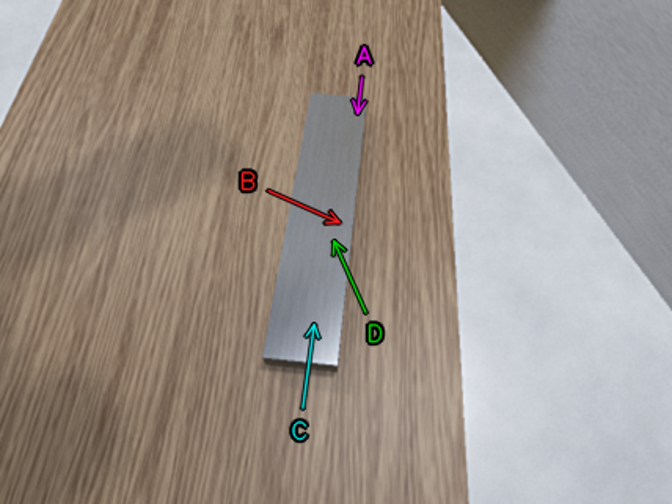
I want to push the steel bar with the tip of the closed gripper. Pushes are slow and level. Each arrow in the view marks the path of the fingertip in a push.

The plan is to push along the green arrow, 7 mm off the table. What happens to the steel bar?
It slides, and turns clockwise by about 10° (seen from above).
